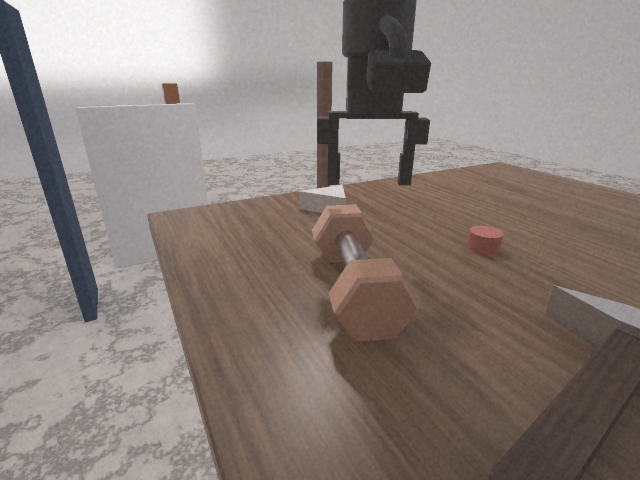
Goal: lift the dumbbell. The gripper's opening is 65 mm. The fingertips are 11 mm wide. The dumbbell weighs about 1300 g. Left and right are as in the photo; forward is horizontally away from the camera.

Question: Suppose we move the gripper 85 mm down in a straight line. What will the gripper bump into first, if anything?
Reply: The dumbbell
